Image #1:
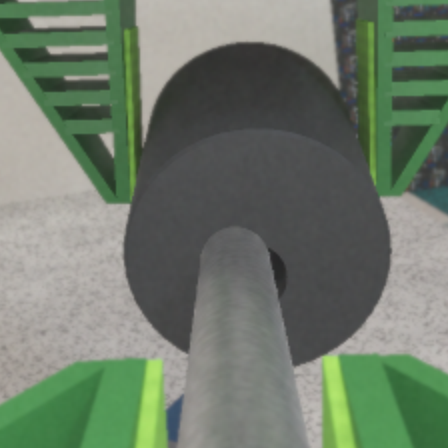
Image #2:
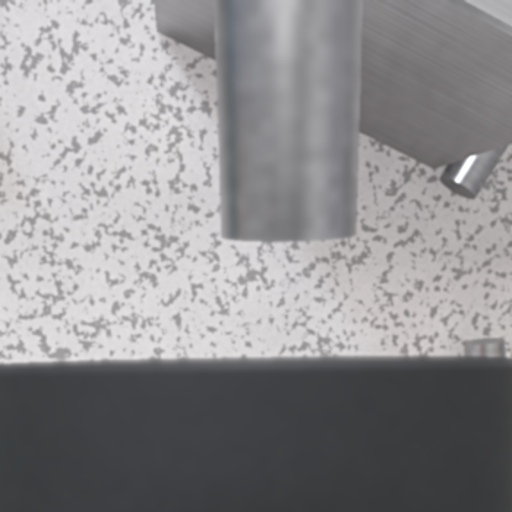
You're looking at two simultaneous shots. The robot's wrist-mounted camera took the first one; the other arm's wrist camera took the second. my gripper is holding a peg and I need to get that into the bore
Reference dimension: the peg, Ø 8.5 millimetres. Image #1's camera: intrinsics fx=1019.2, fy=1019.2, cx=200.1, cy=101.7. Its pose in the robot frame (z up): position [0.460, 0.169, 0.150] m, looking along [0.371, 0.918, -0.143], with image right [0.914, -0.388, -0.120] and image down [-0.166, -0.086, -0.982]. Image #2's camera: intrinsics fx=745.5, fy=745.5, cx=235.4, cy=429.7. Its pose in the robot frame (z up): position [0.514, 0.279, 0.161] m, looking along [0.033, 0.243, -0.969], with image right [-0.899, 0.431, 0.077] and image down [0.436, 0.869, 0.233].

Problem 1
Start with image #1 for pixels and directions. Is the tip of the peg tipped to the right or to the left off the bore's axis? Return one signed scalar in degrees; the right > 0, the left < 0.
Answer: 0

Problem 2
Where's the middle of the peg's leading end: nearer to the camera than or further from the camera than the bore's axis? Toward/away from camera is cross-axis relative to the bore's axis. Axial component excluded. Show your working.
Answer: Image #1: tip at x=235, y=261, bore at x=248, y=278
Image #2: tip at x=288, y=235, bore at x=261, y=363
Let g be the gap along the axis, d the offset away from image #1's camera, and s the offset to the right in image #1
s ≈ -1.6 mm
In image #1 it looks -2.1 mm out along the axis: 0.46 g + 0.89 d + 0.01 s = -2.1
In image #2 it looks 8.1 mm out along the axis: 1.0 g - 0.01 d = 8.1
Solving: g = 8.0 mm, d = -6.5 mm
Answer: nearer

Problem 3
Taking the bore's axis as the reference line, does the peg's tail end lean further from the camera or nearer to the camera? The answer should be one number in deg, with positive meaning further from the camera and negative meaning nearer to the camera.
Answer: -15

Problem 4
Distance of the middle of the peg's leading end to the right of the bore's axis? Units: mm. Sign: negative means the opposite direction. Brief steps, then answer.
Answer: Tip at x=235, y=261, bore at x=248, y=278
Gap along the axis ≈ 8.0 mm
Pushed straight in, it lands at x=234, y=233
Its miss has a component of 12.3 px to the left
Scale that way ≈ 7.58 px/mm
Offset = 12.3 / 7.58 = 1.6 mm
Answer: -1.6
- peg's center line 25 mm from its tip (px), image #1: x=237, y=312
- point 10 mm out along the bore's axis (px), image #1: x=250, y=315
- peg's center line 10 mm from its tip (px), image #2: x=288, y=61
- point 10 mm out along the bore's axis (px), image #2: x=259, y=224
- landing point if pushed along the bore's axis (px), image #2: x=289, y=361
